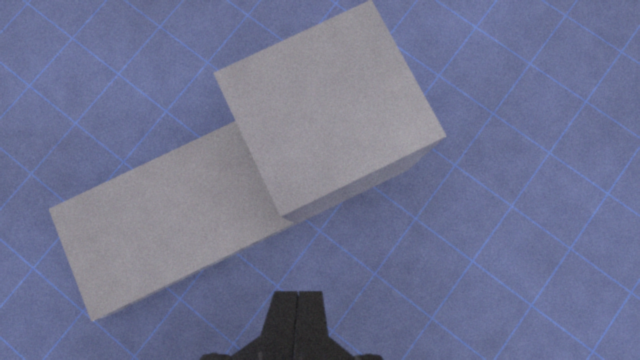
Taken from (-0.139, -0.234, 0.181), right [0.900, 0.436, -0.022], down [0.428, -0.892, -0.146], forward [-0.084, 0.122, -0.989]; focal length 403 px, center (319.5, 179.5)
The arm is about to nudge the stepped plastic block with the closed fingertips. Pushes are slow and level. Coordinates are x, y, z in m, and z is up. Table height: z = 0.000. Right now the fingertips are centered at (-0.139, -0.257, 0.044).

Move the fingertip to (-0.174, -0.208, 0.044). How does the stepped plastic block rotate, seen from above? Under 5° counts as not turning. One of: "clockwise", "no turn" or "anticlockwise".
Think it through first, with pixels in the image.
The push goes from (298, 304) to (271, 130).
In the image, it goes mostly up.
The center of mass is at (282, 155). Projected to the push's height, it's at (276, 144).
The push's line passes through the center of mass.
Pushing up, through the center of mass, slides it with almost no turn.
Answer: no turn

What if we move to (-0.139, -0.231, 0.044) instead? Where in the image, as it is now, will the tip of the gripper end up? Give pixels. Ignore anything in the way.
(333, 231)
